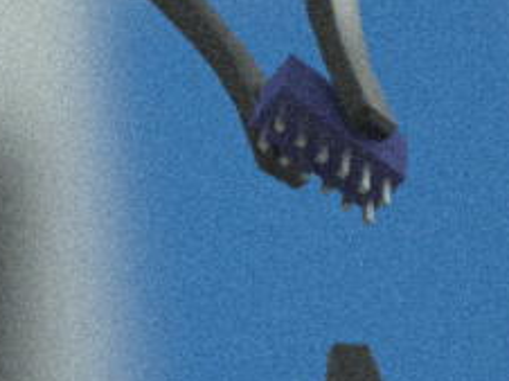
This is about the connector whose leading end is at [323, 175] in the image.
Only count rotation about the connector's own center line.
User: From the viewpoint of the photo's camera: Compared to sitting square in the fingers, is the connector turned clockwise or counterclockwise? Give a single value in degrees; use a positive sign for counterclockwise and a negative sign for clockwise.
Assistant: 18

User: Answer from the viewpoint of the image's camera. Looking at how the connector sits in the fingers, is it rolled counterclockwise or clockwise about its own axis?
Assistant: Counterclockwise

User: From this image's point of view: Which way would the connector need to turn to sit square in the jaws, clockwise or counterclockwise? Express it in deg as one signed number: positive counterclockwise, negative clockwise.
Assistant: -18

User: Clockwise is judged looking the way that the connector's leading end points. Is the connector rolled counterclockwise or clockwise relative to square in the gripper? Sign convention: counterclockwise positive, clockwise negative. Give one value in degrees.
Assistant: -18

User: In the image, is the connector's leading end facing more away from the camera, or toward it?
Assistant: Toward
